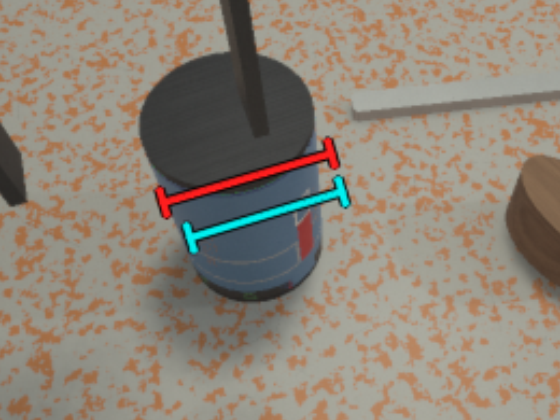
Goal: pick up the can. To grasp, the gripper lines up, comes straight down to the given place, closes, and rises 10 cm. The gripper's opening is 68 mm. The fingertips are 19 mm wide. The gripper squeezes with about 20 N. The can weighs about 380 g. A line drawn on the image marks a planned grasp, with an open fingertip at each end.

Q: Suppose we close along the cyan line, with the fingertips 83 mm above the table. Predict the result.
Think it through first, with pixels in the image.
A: Open fingertips: (190, 237) and (341, 191)
Way in: clear.
The fingers overlap it by 27 mm from their tips.
They meet a corner or a slope.
That's too steep for friction to hold.
Answer: It slips out as the fingers close.
